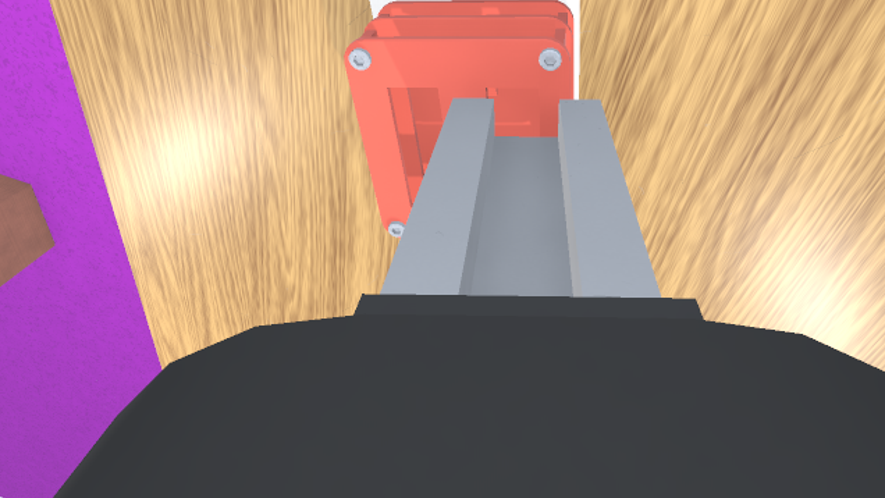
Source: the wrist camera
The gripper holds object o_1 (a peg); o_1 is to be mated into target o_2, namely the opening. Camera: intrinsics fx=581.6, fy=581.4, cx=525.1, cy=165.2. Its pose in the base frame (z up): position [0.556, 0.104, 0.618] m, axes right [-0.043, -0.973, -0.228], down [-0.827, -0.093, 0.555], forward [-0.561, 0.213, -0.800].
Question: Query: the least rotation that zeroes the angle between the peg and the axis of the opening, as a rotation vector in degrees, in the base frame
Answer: [-5, -8, -1]
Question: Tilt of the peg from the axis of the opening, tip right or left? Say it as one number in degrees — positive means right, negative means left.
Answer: -3
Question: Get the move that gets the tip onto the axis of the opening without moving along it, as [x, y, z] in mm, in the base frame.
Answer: [-2.0, 18.5, 2.4]
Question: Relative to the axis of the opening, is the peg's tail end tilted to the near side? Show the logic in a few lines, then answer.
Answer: If it were straight, the peg would be seen about 35° from end-on
It's seen about 26° from end-on
Its tail end leans 35 - 26 = 9° to the near side, so its tip points to the far side
So: yes
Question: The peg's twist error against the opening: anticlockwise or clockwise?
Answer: The twist error is clockwise.
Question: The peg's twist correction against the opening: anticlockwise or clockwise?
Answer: The twist correction is anticlockwise.
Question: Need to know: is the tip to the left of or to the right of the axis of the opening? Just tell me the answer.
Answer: right
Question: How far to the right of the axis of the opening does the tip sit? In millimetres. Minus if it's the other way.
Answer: +17.4
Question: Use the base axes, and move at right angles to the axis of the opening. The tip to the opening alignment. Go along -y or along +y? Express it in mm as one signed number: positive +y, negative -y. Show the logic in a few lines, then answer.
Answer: Move right ≈ -17.4 mm, along [-0.27, -0.95, -0.13]
Move to the far side ≈ 7.0 mm, along [-0.96, 0.27, 0.04]
y: -17.4 × -0.95 + 7.0 × 0.27 = 18.4 mm
So: +18.4
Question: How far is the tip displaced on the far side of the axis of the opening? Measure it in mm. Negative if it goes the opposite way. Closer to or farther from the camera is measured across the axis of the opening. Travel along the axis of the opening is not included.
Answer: -7.0
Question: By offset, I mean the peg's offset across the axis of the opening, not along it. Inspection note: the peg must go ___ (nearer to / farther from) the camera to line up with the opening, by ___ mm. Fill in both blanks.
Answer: Farther from, 7.0 mm
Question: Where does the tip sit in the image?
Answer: [526, 163]
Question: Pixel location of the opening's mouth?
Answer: [469, 152]
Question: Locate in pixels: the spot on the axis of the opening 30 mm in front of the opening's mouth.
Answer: [449, 213]
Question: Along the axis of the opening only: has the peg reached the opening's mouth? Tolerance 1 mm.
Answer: no
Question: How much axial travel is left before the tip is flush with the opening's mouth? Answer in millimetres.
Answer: 8.2 mm
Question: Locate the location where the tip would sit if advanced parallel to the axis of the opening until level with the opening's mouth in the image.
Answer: [528, 148]
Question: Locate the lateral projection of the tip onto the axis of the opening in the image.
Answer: [464, 167]
